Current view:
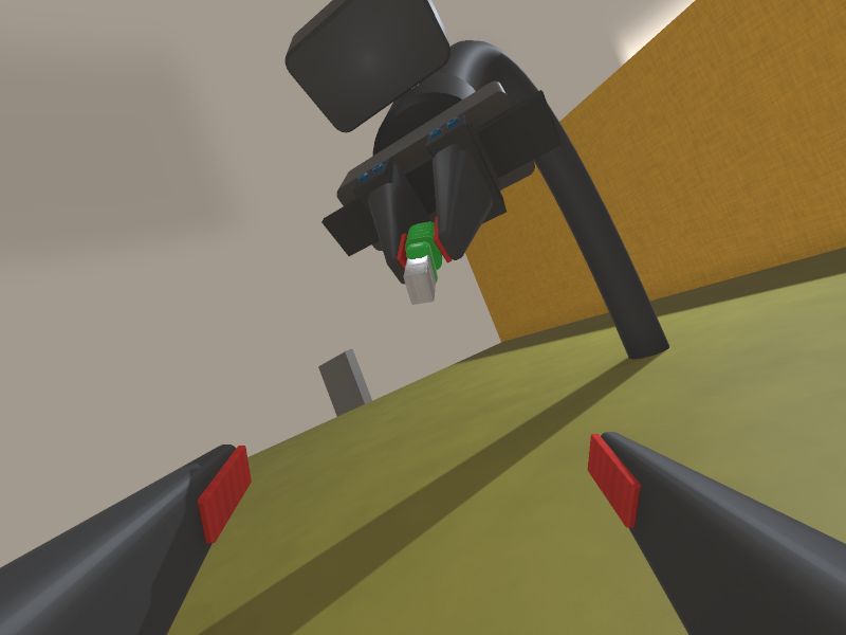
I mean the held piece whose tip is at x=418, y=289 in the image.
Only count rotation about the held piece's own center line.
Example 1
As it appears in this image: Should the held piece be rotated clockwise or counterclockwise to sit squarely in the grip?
counterclockwise

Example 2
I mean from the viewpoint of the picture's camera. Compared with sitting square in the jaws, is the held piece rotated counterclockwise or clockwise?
clockwise

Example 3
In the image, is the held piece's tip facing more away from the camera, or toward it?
toward

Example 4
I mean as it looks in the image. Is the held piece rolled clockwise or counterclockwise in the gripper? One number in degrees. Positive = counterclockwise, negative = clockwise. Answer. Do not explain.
-17
